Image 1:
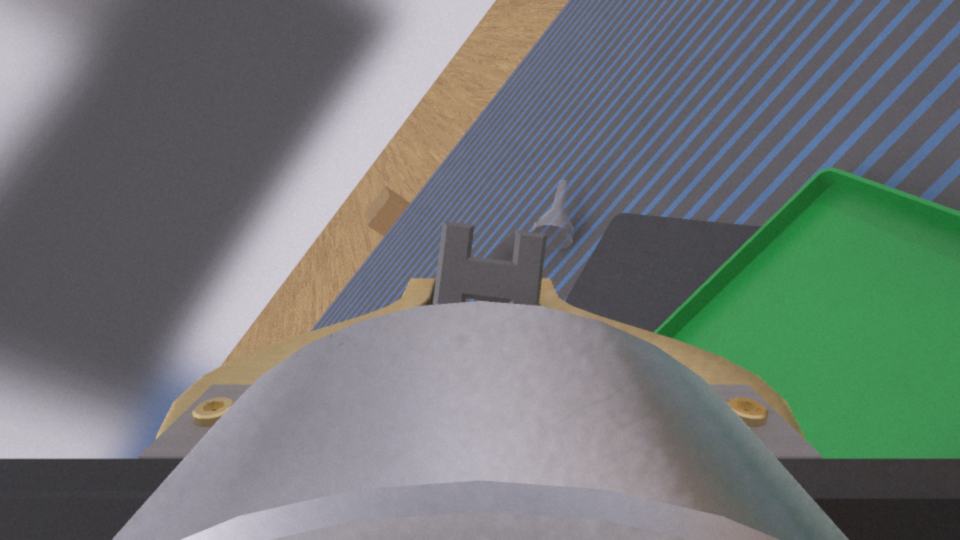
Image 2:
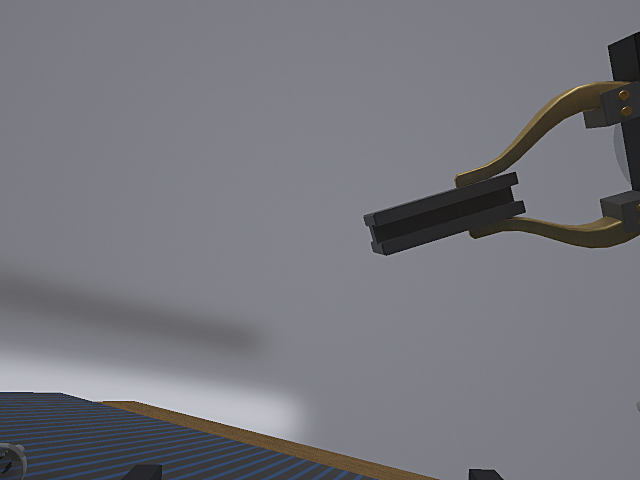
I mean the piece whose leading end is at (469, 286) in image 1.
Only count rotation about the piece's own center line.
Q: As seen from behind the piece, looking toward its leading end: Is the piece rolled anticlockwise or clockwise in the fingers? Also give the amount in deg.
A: clockwise, 7°

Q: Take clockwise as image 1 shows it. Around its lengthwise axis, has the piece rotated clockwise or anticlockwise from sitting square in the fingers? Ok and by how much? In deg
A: clockwise, 7°

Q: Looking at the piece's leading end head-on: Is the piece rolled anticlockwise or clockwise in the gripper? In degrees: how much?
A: anticlockwise, 7°
